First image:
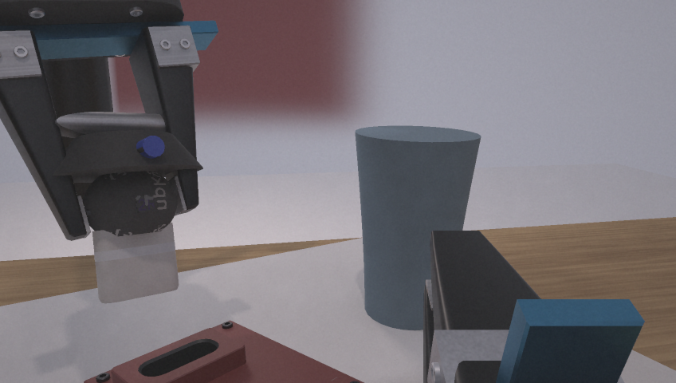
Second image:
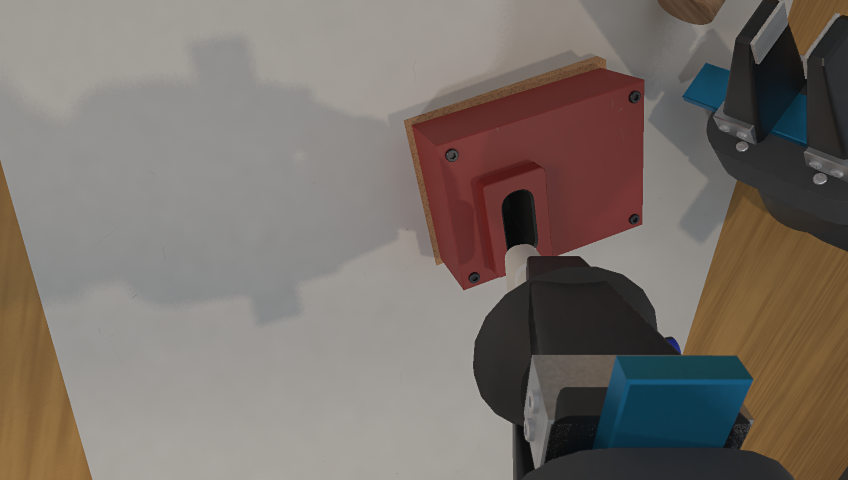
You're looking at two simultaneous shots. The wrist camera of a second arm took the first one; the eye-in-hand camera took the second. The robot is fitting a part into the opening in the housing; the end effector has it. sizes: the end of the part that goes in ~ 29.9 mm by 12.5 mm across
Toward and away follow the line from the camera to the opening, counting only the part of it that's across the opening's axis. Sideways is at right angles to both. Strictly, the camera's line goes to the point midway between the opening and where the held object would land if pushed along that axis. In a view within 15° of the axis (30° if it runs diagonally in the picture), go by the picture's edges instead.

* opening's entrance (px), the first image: (180, 356)
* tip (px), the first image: (140, 295)
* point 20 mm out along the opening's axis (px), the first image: (174, 308)
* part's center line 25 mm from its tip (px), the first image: (134, 232)
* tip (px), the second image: (521, 278)
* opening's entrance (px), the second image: (520, 225)
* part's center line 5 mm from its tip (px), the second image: (525, 285)
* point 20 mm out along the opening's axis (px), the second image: (544, 246)
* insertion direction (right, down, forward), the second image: [-0.31, -0.43, 0.85]
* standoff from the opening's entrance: 24.7 mm
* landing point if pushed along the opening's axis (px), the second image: (494, 249)
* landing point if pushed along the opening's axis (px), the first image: (148, 353)

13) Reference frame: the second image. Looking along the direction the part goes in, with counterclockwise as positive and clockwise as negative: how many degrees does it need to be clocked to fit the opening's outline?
5°

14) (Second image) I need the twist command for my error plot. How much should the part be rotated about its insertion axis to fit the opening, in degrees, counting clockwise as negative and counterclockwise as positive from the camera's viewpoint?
5°

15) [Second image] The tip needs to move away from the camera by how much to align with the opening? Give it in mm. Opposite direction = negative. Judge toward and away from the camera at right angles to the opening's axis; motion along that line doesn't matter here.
0.8

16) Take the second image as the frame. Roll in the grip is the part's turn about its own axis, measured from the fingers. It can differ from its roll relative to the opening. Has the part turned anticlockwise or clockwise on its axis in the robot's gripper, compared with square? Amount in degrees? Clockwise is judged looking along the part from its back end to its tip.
7 degrees anticlockwise

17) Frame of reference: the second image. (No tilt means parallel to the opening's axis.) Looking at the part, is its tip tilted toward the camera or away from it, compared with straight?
away

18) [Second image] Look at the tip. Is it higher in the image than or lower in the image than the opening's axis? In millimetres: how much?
14.7 mm lower

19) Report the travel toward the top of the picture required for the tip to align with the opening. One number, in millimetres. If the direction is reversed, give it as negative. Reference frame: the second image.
14.7

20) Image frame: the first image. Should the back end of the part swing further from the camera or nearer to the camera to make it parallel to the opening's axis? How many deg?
13 degrees nearer

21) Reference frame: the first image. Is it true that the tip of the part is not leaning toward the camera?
No
